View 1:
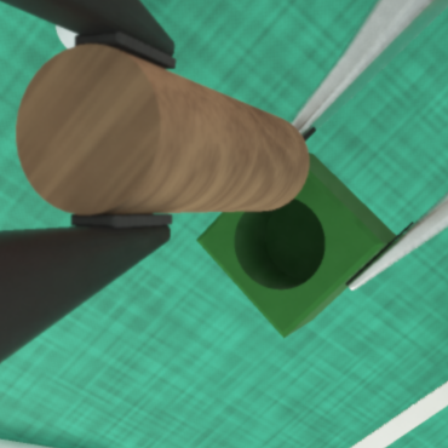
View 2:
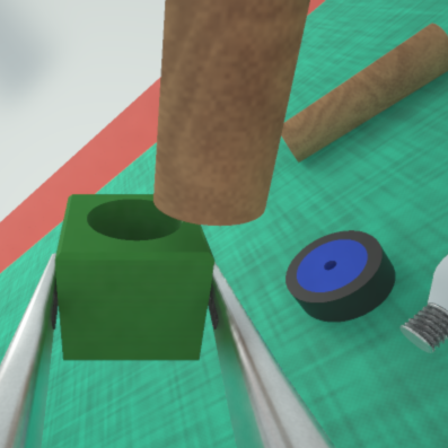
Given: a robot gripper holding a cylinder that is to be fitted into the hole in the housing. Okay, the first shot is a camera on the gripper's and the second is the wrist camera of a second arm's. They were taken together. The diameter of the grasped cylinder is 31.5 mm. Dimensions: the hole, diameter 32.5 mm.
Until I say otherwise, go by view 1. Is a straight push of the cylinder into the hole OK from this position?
No. Move the cylinder 2.67 cm toward the bottom of the picture and 0.17 cm toward the viewer. Then push it straight in.
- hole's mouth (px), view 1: [278, 242]
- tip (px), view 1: [261, 162]
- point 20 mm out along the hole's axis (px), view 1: [260, 245]
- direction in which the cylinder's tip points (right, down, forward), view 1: [0.42, 0.00, 0.91]
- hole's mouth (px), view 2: [134, 217]
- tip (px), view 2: [208, 201]
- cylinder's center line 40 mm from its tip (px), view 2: [229, 43]
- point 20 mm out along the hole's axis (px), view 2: [136, 160]
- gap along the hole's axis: 1.37 cm
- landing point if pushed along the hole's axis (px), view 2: [202, 243]
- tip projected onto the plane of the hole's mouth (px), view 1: [274, 165]
